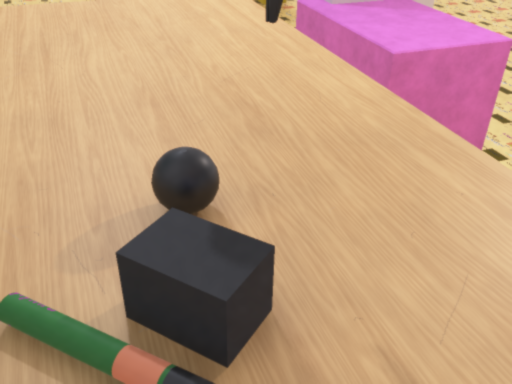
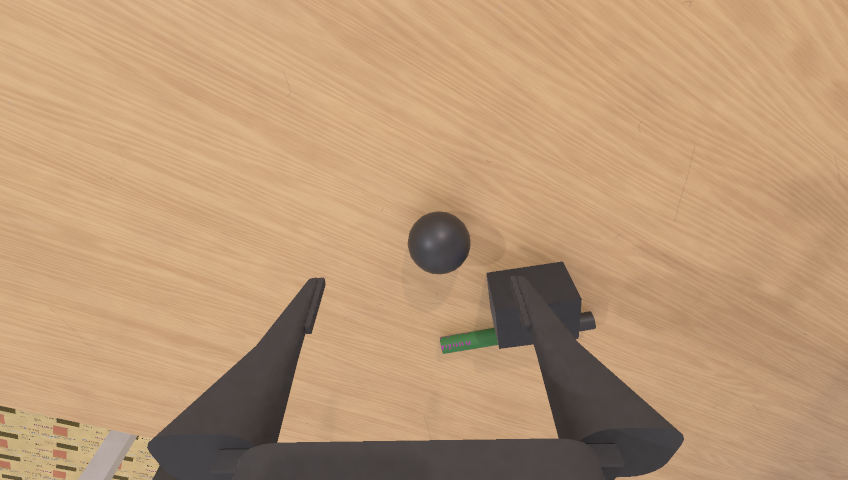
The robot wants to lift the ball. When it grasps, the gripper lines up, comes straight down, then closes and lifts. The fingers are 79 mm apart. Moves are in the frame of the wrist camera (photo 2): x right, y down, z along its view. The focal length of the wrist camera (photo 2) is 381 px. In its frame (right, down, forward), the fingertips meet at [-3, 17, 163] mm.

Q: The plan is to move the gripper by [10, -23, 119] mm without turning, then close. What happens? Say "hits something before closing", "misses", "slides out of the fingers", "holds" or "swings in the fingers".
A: holds
